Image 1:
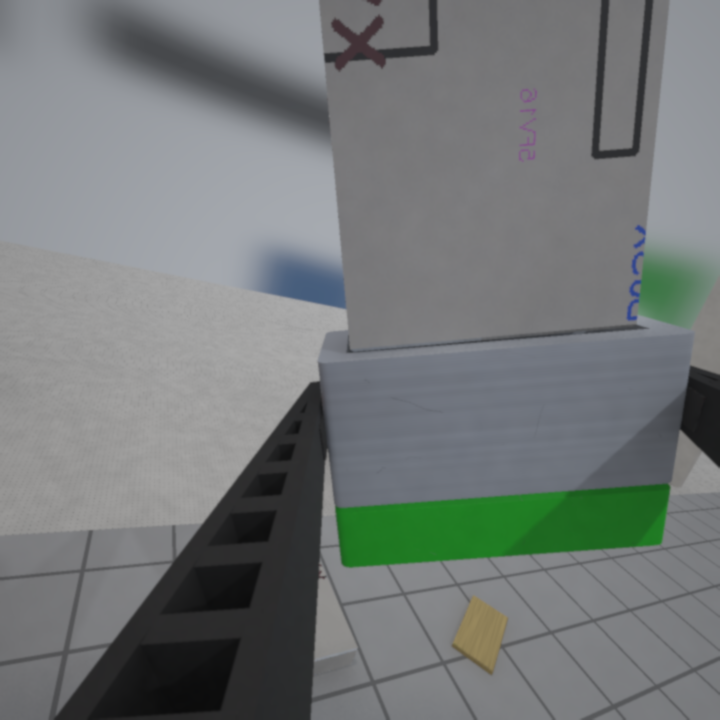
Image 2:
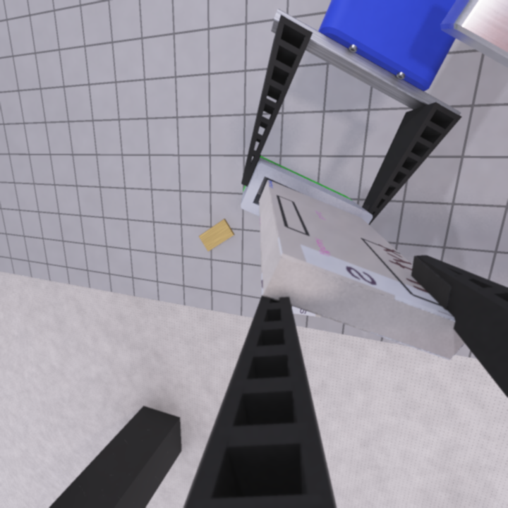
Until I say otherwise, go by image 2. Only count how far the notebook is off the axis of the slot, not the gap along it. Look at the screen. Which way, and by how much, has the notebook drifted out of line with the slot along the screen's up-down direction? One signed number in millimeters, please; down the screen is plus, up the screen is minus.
-1.7 mm

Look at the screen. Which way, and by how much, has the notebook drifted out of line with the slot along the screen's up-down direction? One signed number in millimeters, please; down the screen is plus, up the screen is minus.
-1.7 mm

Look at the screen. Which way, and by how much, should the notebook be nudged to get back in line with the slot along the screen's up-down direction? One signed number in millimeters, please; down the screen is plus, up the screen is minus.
+1.7 mm

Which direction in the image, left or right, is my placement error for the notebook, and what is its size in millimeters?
Right, 2.0 mm

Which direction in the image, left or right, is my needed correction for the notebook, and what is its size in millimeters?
Left, 2.0 mm

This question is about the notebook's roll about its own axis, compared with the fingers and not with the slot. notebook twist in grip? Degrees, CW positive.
+27°

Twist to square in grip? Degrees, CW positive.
-27°

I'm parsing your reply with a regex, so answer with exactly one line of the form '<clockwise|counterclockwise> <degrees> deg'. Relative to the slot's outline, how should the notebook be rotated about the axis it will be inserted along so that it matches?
clockwise 2 deg

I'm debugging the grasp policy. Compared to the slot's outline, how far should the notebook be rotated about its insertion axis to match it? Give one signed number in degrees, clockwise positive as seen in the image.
2°

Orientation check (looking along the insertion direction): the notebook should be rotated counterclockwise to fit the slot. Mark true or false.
False
